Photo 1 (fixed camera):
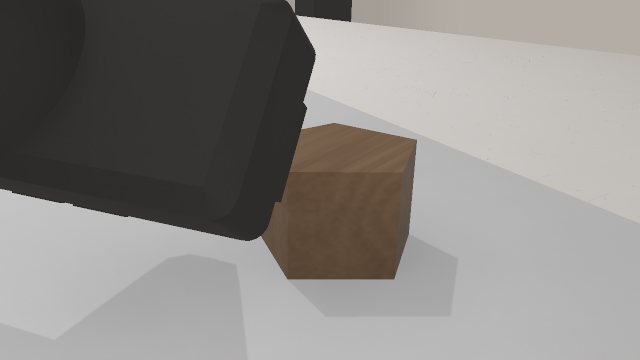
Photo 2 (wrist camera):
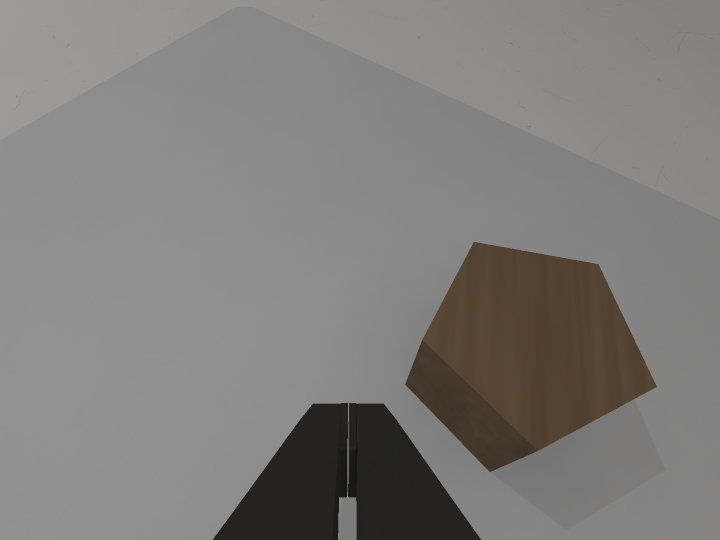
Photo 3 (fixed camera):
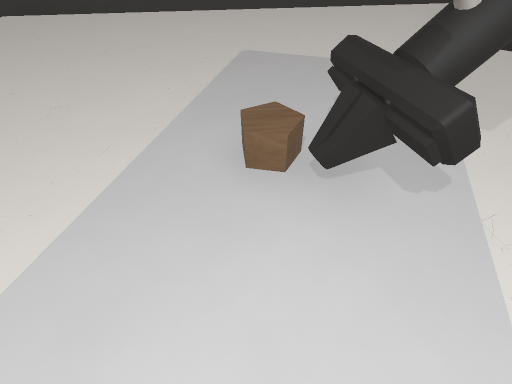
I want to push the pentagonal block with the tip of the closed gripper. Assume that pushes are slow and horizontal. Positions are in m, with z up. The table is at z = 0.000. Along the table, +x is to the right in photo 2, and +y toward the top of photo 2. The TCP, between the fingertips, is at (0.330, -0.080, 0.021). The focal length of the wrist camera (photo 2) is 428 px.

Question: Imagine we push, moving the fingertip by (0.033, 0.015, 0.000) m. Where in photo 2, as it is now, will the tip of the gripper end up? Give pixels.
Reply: (478, 365)

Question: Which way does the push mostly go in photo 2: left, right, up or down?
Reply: right

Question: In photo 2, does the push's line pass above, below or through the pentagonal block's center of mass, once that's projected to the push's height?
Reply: Through it

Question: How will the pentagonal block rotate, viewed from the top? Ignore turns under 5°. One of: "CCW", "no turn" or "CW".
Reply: no turn

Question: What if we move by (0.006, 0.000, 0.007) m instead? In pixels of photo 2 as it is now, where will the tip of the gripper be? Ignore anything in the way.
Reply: (373, 418)

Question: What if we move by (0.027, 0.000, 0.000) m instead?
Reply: (460, 425)

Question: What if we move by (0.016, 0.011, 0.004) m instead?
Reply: (414, 373)

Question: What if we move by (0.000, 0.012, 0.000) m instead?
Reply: (348, 374)

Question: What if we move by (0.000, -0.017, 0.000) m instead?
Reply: (347, 508)

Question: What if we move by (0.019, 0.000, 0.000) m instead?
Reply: (427, 425)
